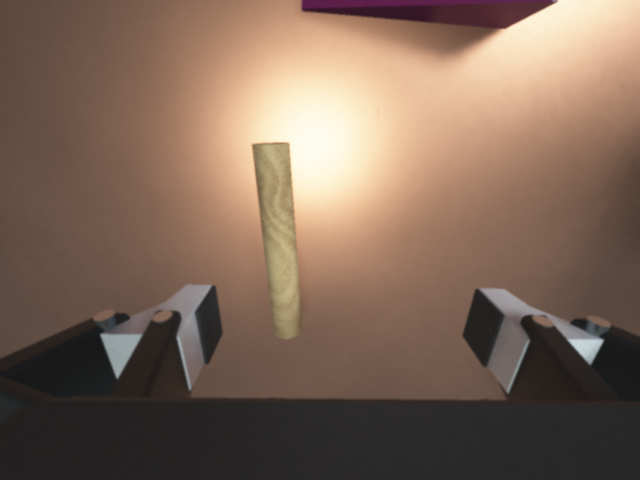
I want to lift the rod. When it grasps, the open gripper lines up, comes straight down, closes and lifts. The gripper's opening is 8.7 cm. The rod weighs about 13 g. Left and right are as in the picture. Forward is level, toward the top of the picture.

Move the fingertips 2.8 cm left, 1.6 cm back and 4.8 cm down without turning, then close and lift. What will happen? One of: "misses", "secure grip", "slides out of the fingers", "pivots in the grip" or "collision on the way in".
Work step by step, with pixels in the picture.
Open fingertips: (200, 278) and (363, 281)
Their height above the table: 0.7 cm
Way in: clear.
The fingers overlap it by 0.9 cm from their tips.
Width at the pads: 1.6 cm
Once gripped, the pads press on it head-on.
Weight: about 13 g
Center of mass: (280, 249), 1.9 cm horizontally from the middle of where it's gripped
The pads can hold that.
Answer: secure grip

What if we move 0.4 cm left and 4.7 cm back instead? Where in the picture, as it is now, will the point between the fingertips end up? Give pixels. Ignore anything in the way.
(330, 404)

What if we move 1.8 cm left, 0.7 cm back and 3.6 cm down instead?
(300, 276)

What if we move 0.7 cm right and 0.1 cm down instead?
(362, 308)

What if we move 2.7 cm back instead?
(341, 368)

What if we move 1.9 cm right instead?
(400, 311)

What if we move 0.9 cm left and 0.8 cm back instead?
(317, 329)

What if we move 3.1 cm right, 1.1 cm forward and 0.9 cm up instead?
(452, 300)
